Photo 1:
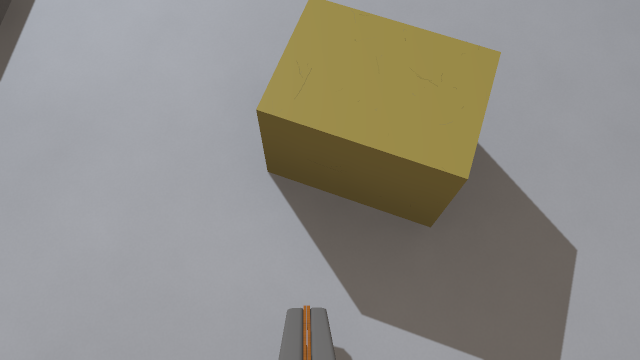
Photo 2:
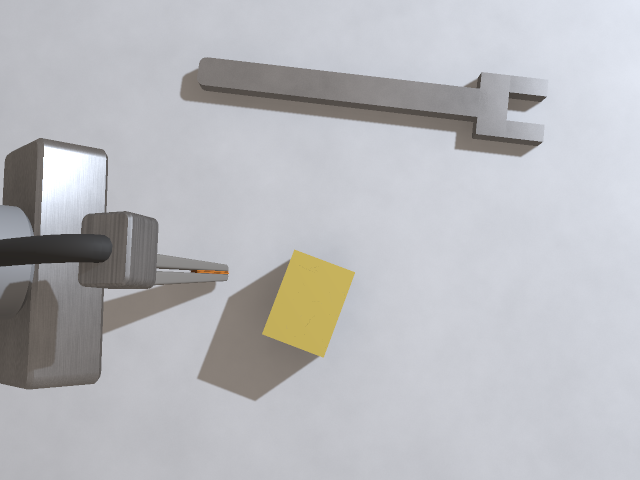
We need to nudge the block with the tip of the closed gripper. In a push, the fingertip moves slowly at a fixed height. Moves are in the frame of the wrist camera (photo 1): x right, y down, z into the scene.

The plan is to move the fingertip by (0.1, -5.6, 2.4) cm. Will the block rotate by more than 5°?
Yes

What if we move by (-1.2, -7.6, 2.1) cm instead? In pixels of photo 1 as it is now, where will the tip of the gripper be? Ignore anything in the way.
(274, 95)
